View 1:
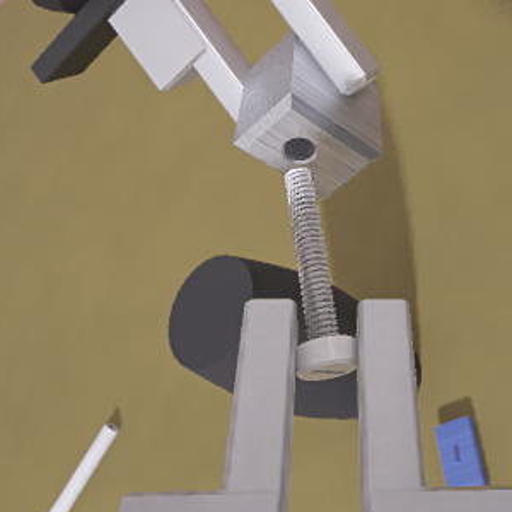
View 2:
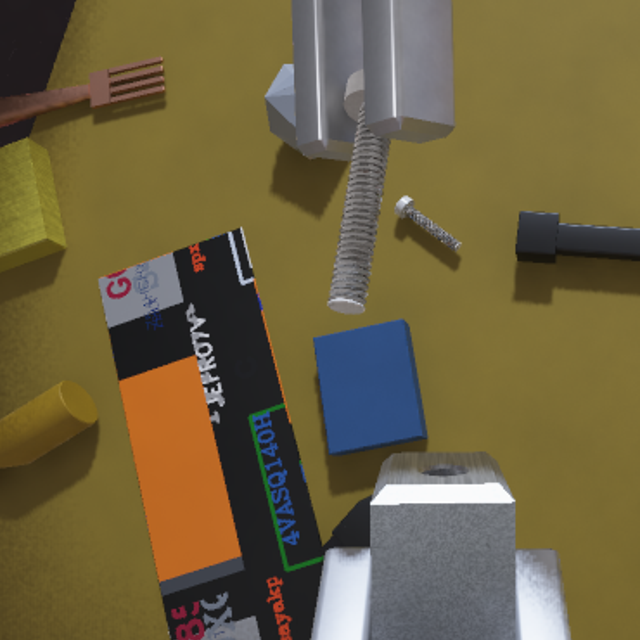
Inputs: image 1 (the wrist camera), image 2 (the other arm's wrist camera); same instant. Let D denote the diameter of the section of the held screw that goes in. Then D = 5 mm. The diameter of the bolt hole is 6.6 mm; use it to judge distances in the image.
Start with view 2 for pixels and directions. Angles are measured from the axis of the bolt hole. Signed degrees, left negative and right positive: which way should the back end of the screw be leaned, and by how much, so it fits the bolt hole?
-8°
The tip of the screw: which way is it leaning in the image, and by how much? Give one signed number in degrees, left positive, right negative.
8°
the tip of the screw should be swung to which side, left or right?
right
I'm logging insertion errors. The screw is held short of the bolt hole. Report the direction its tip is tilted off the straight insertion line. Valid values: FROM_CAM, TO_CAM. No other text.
TO_CAM
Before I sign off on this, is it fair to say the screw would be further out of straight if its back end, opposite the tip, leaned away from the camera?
Yes
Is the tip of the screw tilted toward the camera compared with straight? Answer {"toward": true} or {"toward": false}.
{"toward": true}
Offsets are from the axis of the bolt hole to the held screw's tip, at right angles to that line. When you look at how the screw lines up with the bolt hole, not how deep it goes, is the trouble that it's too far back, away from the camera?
No
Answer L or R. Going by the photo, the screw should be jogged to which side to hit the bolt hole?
R
